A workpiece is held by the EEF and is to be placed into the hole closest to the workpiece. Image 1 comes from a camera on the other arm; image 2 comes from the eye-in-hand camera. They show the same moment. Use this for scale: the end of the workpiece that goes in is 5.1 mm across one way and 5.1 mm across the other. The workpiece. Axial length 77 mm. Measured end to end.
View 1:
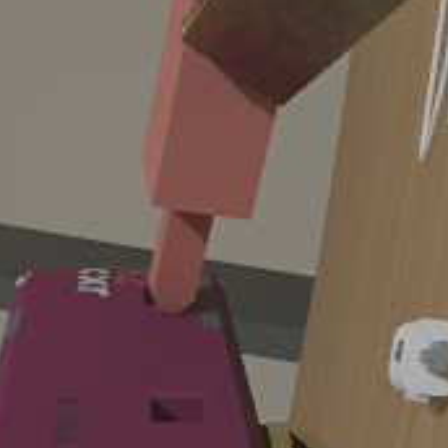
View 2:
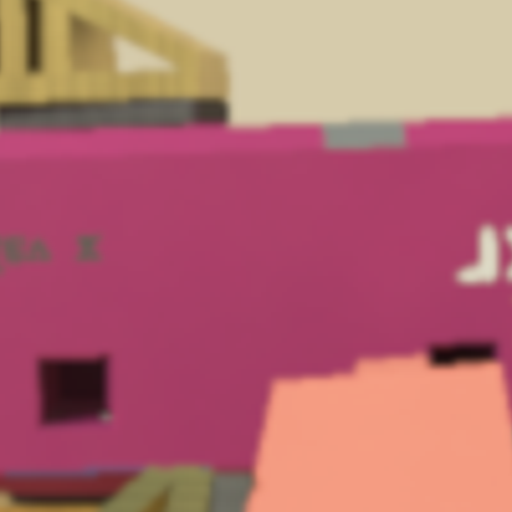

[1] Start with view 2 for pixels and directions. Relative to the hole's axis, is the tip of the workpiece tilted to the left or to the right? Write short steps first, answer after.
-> Tip at [394, 380]
20 mm back along its center line: [394, 470]
If it were straight, that would be at [421, 418]
The difference has a component of 26.9 px to the left
At about 15.31 px/mm, that's 26.9 / 15.31 = 1.8 mm
Its tail end leans asin(1.8 / 20) = 5° that way, so its tip points to the right
Final answer: Right
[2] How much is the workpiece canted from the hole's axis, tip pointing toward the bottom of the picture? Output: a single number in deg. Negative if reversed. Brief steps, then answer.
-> Tip at [394, 380]
20 mm back along its center line: [394, 470]
If it were straight, that would be at [421, 418]
The difference has a component of 52.9 px toward the bottom of the picture
At about 15.05 px/mm, that's 52.9 / 15.05 = 3.5 mm
Its tail end leans asin(3.5 / 20) = 10° that way, so its tip points toward the top of the picture
Final answer: -10
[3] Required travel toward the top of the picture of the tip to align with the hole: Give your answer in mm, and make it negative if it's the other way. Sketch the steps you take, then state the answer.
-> Tip at [394, 380], hole at [465, 378]
Gap along the axis ≈ 0.5 mm
Pushed straight in, it lands at [394, 379]
Its miss has a component of 0.1 px toward the bottom of the picture
Scale that way ≈ 13.02 px/mm
Offset = 0.1 / 13.02 = 0.0 mm
Final answer: 0.0
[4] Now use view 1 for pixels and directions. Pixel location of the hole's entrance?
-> [166, 295]
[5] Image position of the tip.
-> [166, 308]
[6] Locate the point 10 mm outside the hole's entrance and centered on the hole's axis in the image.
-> [167, 220]
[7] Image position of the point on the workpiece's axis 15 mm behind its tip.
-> [191, 195]
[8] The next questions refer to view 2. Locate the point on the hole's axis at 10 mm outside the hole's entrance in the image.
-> [483, 395]
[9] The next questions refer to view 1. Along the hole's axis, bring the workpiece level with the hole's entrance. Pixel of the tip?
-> [166, 312]
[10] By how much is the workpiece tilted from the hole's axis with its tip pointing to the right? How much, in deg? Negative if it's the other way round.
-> -10
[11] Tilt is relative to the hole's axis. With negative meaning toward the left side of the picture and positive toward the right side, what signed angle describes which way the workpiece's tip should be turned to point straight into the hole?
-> +10°
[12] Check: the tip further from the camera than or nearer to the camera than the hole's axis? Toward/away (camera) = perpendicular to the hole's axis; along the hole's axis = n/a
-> Nearer
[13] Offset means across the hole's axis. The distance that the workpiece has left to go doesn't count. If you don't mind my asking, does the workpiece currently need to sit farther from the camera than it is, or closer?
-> farther
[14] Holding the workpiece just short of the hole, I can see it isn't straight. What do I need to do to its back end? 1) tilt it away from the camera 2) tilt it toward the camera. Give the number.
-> 1
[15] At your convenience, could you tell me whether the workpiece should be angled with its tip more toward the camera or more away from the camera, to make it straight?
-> Toward
